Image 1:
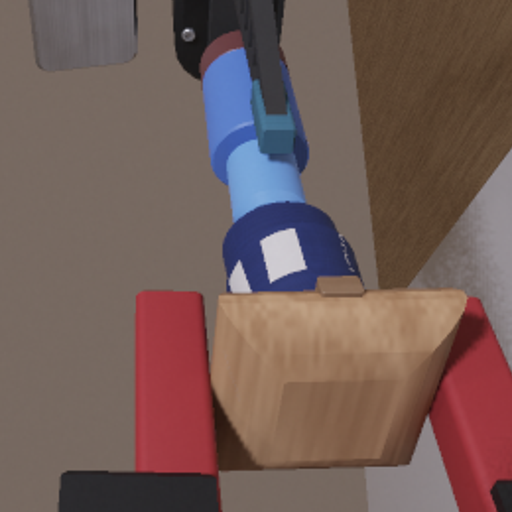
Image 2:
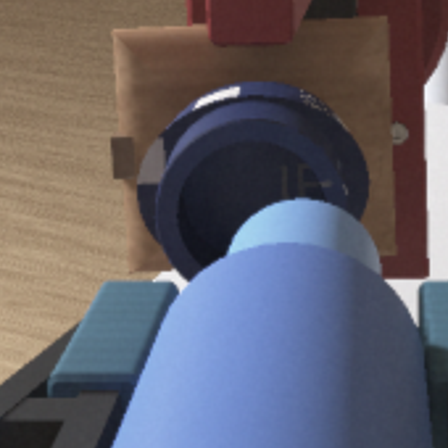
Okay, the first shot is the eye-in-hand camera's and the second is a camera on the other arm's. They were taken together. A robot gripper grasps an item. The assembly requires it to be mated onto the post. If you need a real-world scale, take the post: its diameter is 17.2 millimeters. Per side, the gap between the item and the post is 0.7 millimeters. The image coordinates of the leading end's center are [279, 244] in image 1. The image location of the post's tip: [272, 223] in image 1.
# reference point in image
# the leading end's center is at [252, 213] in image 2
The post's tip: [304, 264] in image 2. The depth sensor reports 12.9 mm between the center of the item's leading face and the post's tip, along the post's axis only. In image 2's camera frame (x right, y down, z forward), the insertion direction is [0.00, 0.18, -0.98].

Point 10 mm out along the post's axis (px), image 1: [278, 257]
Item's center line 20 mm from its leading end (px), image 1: [303, 321]
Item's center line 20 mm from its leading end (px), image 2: [255, 168]
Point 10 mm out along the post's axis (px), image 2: [309, 229]
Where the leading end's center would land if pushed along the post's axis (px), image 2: [239, 257]
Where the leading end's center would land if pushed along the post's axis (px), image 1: [270, 200]
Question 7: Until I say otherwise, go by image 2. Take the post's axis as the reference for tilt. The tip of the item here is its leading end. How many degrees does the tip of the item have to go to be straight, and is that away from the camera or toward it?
5°, away from the camera
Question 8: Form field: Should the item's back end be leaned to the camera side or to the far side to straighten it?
The back end should be leaned 5° to the camera side.
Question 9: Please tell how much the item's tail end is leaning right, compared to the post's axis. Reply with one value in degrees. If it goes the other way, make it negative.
-4
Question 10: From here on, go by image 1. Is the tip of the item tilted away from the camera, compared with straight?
Yes
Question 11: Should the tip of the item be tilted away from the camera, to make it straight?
No
